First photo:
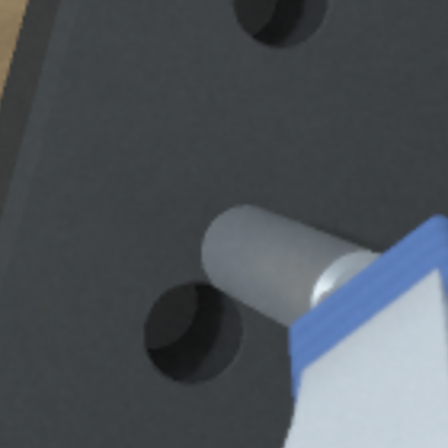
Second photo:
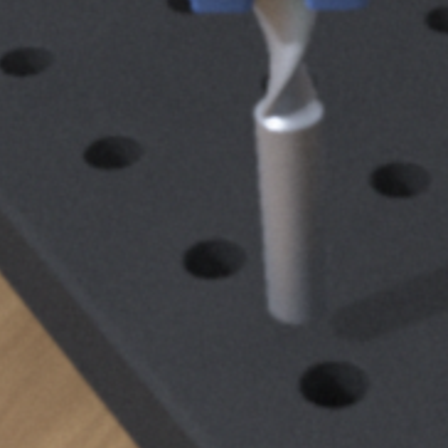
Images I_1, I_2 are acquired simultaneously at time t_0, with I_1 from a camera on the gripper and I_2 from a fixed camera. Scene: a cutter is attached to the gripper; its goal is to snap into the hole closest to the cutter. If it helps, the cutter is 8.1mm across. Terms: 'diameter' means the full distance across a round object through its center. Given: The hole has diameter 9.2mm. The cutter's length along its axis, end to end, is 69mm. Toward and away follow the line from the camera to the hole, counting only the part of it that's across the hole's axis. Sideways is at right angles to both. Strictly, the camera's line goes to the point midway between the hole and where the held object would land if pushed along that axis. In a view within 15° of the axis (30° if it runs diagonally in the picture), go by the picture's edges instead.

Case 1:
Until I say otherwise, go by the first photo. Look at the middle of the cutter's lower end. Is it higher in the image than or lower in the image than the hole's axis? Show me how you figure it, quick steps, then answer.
Leading end at (242, 249), hole at (195, 333)
Gap along the axis ≈ 6.3 mm
Pushed straight in, it lands at (224, 240)
Its miss has a component of 94.7 px up in the image
Scale that way ≈ 11.04 px/mm
Offset = 94.7 / 11.04 = 8.6 mm
Answer: higher

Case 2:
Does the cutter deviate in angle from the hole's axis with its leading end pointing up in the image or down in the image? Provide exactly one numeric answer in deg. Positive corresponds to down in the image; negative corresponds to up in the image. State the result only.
1

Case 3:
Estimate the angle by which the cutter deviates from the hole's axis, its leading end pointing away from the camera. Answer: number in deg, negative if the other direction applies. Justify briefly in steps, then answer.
Leading end at (242, 249)
20 mm back along its center line: (316, 284)
If it were straight, that would be at (309, 284)
The difference has a component of 5.6 px away from the camera
At about 11.87 px/mm, that's 5.6 / 11.87 = 0.5 mm
Its back end leans asin(0.5 / 20) = 1° that way, so its leading end points toward the camera
Answer: -1

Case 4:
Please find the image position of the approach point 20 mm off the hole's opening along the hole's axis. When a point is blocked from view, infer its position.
(254, 376)

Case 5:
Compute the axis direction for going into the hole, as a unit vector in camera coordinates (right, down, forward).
[-0.29, 0.02, 0.96]

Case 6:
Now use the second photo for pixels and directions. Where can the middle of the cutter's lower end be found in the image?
(299, 308)

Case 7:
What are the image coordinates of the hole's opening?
(334, 383)

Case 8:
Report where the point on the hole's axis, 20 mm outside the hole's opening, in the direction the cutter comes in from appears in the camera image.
(327, 263)

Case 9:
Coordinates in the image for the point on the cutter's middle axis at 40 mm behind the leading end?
(285, 40)

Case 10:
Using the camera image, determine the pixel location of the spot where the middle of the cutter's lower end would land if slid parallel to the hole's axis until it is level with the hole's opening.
(302, 344)

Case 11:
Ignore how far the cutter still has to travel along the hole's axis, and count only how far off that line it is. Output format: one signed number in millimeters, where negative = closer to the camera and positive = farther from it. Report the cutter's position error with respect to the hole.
7.9

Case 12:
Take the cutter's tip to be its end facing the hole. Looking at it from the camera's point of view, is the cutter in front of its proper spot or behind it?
behind
